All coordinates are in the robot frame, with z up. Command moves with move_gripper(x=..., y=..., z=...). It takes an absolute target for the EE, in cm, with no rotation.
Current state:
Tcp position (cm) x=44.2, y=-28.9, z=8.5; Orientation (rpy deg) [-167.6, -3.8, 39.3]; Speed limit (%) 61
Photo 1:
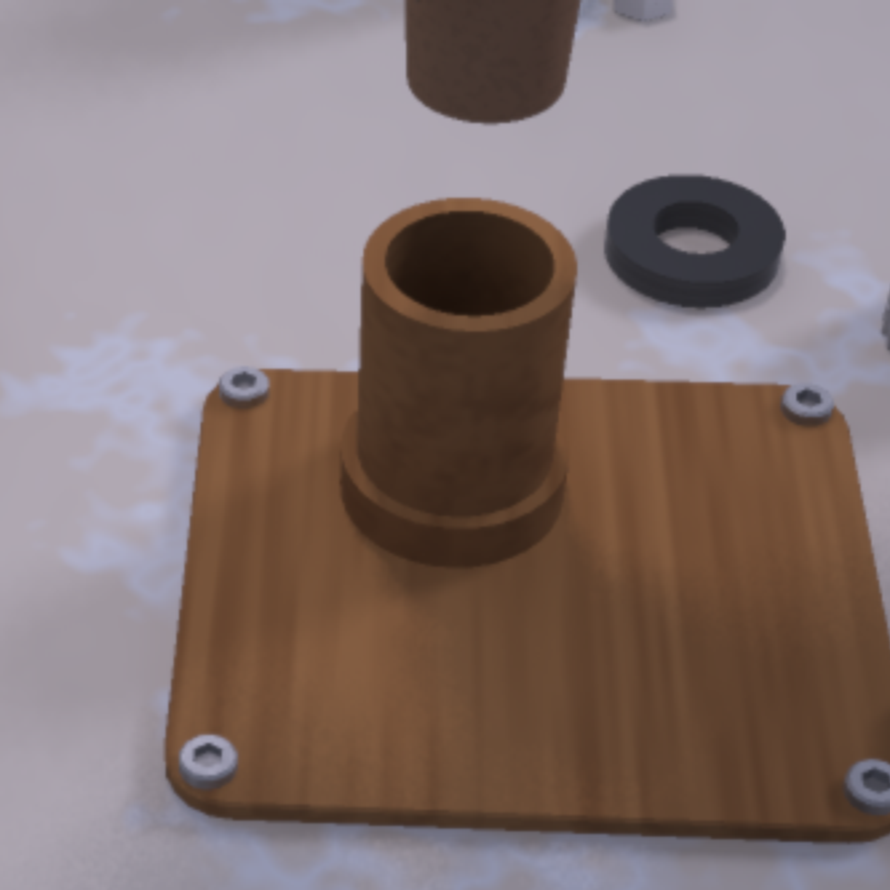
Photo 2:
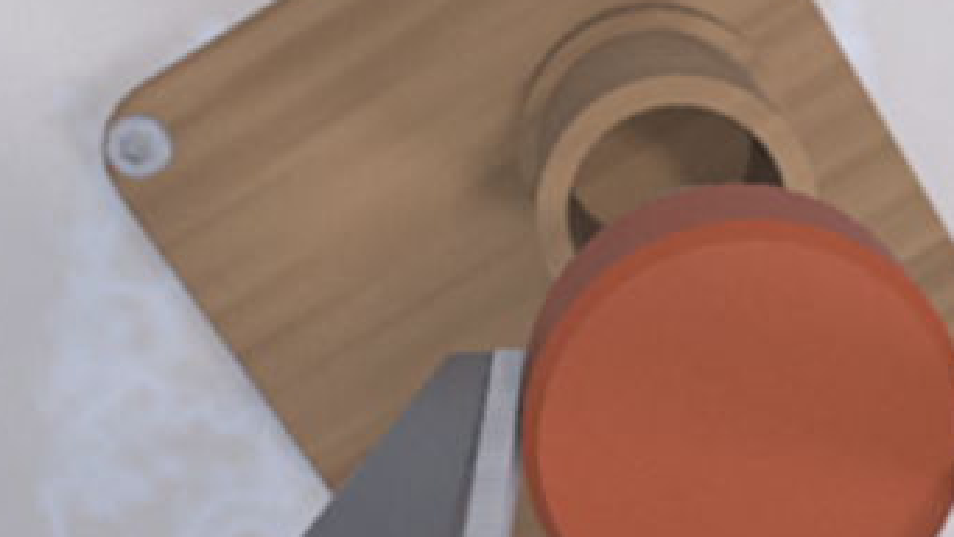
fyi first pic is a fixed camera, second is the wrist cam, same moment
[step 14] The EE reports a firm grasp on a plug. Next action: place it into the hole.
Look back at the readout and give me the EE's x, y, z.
x=44.2, y=-28.9, z=8.5
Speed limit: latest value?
61%
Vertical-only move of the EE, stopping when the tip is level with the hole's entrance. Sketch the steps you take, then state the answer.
Now at x=44.2, y=-28.9, z=8.5
Move by x=0.0, y=0.0, z=-2.5
x: 44.2 + 0.0 = 44.2
y: -28.9 + 0.0 = -28.9
z: 8.5 - 2.5 = 6.0
=> move_gripper(x=44.2, y=-28.9, z=6.0)
